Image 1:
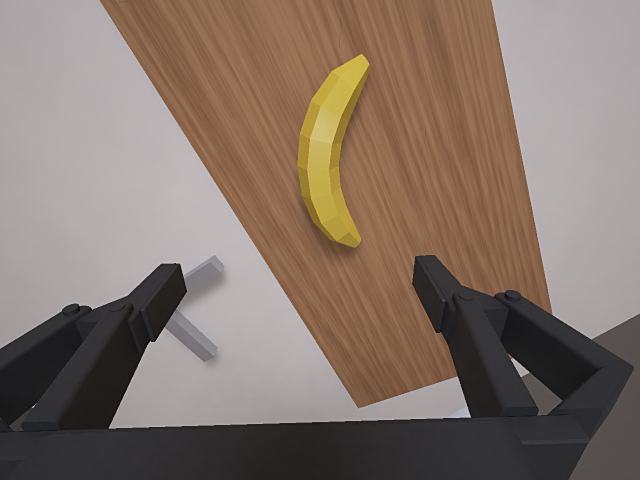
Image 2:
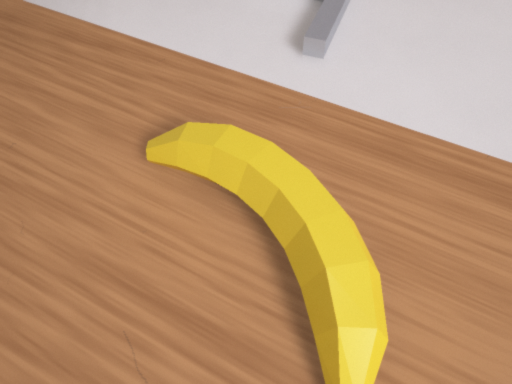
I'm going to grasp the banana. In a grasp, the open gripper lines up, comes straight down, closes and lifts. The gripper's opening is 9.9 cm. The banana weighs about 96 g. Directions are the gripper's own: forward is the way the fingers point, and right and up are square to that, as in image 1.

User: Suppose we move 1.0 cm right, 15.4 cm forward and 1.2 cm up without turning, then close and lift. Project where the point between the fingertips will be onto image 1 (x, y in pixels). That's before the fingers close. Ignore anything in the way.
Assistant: (318, 166)

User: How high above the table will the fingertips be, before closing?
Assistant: 1.1 cm

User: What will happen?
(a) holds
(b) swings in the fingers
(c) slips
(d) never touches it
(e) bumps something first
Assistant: a

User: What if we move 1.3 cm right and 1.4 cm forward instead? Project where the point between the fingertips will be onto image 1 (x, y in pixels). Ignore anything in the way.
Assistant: (327, 257)

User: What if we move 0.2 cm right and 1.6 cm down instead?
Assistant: (306, 303)

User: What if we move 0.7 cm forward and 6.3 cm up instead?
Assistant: (289, 116)

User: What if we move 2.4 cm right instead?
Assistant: (355, 272)

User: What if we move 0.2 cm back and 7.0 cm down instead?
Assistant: (306, 390)

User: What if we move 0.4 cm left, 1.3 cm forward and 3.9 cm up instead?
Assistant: (286, 177)

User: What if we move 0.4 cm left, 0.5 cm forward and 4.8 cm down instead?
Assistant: (296, 349)
